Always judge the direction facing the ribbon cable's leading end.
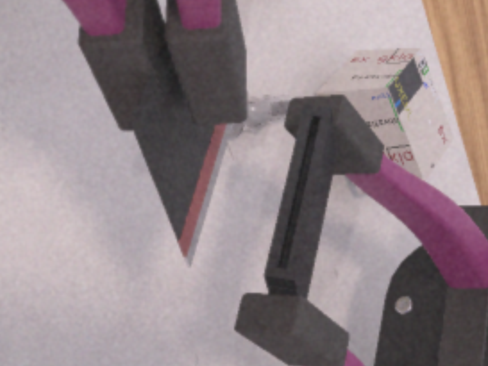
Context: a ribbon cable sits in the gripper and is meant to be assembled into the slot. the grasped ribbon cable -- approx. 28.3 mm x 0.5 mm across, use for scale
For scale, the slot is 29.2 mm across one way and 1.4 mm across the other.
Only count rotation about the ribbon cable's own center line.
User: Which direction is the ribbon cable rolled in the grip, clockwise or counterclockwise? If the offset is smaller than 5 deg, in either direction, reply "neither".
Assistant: counterclockwise

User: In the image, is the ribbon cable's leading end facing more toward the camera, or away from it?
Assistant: away
